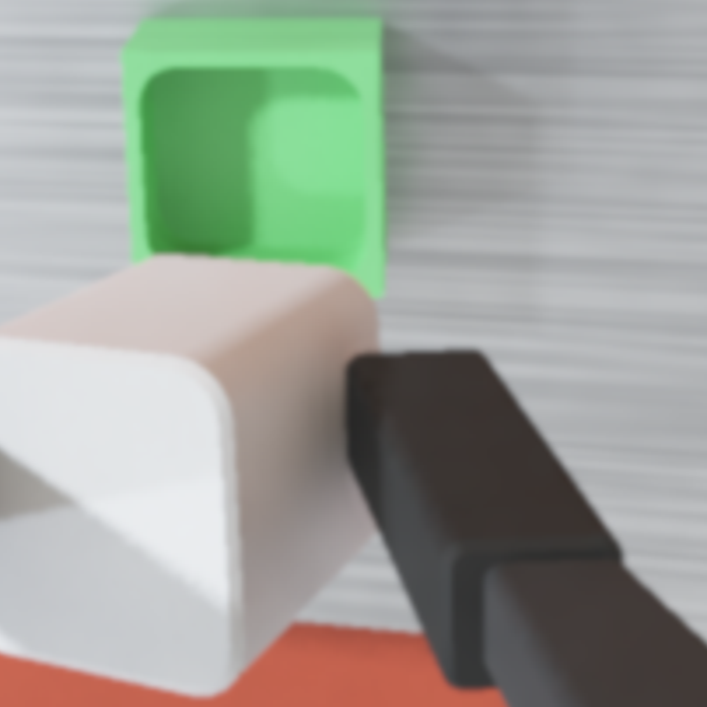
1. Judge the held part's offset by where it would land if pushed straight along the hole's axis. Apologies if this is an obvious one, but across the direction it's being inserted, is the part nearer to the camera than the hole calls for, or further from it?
further
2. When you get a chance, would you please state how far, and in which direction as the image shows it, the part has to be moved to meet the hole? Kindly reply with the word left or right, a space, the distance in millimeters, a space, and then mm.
left 5 mm
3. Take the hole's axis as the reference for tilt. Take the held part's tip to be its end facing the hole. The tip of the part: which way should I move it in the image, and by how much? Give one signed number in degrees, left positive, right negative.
19°
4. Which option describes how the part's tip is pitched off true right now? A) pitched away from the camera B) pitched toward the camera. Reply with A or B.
A
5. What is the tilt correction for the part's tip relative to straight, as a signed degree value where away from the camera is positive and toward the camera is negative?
-4°
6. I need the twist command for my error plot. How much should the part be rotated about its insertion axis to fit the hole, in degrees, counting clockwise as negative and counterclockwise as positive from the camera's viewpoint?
-3°
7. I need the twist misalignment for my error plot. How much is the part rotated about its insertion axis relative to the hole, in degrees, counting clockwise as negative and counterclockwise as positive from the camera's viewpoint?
3°
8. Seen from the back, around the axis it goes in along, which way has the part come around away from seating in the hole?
Counterclockwise
